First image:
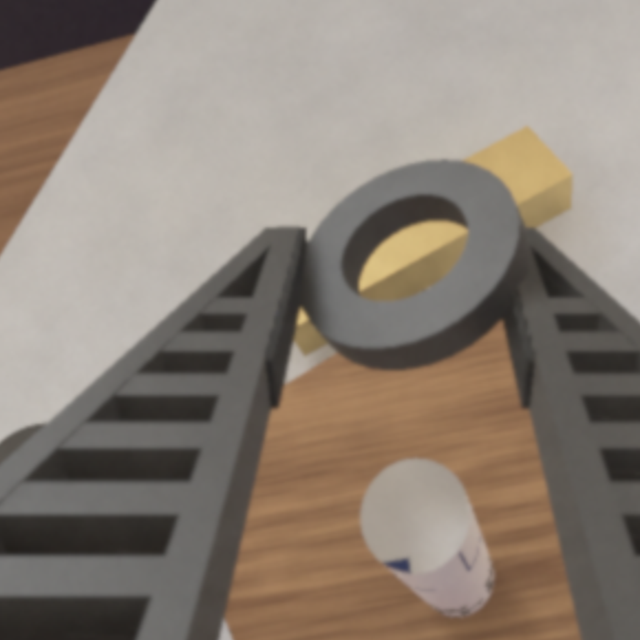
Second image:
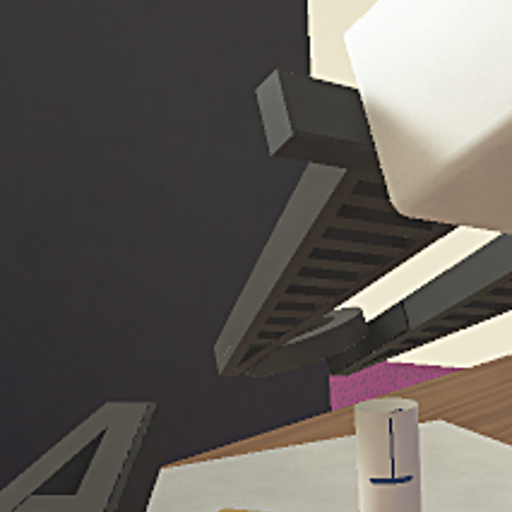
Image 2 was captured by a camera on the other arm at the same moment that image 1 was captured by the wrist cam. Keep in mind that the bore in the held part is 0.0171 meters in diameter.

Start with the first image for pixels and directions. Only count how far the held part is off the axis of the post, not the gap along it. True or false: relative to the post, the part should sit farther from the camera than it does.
False

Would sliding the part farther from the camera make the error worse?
Yes

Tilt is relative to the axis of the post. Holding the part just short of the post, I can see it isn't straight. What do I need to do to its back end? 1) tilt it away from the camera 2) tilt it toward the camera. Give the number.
2

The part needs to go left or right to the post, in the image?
Left

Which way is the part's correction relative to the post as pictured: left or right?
Left

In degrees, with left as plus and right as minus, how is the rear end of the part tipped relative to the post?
+9.2°

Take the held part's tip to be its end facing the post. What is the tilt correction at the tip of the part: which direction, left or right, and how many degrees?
Left, 9.2°

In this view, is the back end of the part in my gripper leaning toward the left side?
Yes
